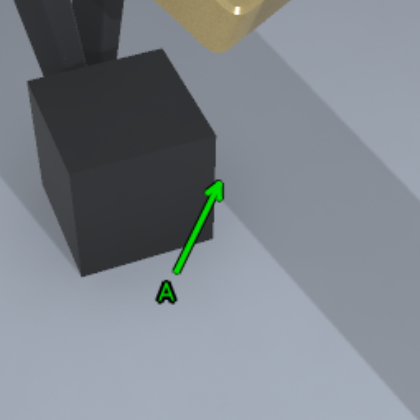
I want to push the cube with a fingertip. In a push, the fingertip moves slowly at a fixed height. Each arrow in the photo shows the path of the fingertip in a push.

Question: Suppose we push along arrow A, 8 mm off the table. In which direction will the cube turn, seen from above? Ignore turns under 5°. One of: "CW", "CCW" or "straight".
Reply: CCW
